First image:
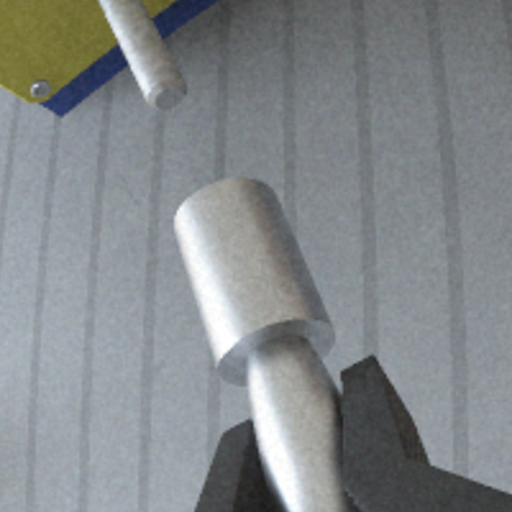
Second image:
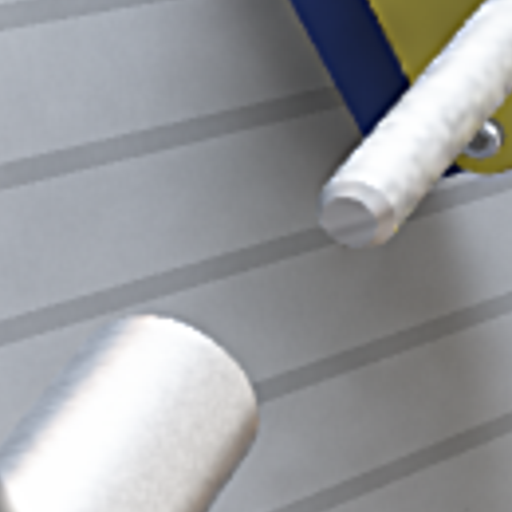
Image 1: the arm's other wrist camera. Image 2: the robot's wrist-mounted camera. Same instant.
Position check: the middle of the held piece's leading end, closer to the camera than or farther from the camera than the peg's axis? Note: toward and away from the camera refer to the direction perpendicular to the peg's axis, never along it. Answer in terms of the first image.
Farther

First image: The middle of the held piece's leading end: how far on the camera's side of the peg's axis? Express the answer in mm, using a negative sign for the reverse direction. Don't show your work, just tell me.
-2.7

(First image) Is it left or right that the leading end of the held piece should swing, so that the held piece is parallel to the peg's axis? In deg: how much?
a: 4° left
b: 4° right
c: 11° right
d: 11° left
a

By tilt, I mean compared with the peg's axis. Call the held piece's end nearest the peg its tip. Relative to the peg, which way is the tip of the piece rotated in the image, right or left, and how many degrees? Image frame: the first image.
Right, 4 degrees

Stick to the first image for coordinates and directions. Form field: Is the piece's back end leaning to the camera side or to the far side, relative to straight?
The back end leans 9° to the camera side.

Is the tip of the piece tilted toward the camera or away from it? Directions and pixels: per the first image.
away
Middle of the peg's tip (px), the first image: [169, 98]
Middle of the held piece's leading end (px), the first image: [226, 215]
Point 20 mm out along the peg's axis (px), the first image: [220, 201]
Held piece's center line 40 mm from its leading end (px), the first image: [327, 494]
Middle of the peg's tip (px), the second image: [348, 221]
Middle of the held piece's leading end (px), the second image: [163, 398]
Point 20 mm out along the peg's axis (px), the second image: [200, 396]
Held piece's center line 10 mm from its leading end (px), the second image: [98, 486]
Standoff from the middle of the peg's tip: 20.7 mm
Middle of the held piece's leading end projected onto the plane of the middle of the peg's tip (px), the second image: [316, 221]
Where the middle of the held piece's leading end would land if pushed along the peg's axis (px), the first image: [174, 109]
